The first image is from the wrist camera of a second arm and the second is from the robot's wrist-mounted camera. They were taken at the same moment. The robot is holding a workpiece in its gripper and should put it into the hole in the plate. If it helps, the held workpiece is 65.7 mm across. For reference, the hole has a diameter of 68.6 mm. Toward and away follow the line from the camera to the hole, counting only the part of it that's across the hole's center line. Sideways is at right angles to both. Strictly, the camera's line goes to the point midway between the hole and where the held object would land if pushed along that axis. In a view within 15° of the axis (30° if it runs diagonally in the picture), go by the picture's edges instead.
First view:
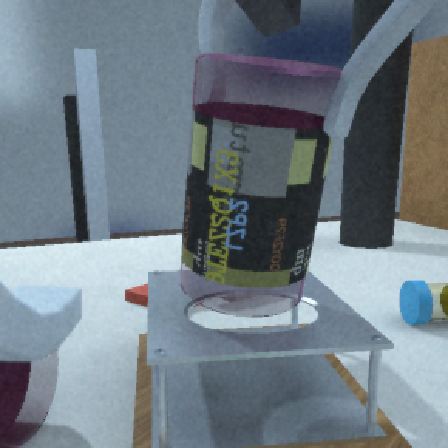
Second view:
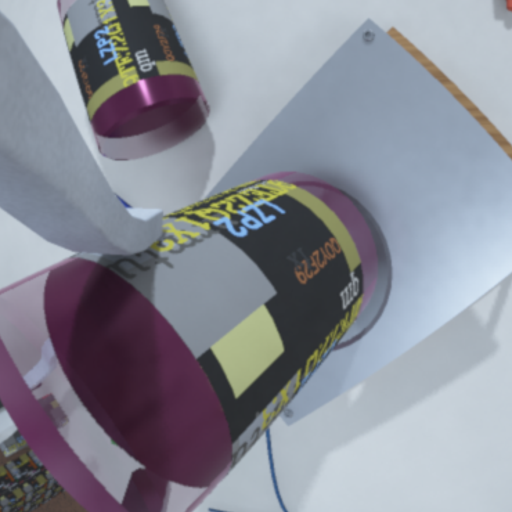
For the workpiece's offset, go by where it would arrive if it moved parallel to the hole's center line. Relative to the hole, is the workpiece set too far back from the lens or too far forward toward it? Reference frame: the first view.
Too far back from the lens, 5.4 mm.
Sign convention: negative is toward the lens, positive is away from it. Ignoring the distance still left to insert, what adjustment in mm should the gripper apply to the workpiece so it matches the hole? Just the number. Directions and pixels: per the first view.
-5.4
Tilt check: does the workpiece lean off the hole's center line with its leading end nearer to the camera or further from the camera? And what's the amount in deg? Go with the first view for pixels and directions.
Further, 10.5°
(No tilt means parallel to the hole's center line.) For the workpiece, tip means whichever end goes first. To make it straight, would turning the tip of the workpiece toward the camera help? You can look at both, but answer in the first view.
Yes
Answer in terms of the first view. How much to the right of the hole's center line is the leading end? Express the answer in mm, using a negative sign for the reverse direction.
-6.2
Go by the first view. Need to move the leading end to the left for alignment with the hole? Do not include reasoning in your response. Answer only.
No
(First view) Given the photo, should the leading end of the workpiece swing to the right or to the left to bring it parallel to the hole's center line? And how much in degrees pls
Right, 7.1°
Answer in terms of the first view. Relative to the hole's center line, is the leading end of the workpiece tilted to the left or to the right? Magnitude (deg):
Left, 7.1°
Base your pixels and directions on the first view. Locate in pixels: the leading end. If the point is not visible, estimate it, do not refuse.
(240, 288)
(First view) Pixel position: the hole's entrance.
(252, 308)
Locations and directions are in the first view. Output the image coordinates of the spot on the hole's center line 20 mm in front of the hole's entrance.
(252, 271)
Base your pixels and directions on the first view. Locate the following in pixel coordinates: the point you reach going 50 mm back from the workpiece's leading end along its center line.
(252, 197)
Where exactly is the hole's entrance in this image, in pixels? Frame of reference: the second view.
(305, 269)
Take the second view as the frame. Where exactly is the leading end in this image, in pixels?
(298, 254)
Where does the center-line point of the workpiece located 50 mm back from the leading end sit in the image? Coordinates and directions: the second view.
(219, 313)
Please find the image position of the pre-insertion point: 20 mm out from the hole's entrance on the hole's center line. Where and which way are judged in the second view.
(284, 280)
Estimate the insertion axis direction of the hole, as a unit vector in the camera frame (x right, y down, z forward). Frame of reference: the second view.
[0.46, -0.16, 0.87]
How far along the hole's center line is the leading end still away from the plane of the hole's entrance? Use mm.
9.7 mm
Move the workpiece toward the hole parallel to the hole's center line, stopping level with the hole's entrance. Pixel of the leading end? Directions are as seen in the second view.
(307, 250)
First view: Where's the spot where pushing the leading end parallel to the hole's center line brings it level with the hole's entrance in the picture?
(240, 305)
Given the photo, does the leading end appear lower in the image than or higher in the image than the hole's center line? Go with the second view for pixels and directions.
Higher
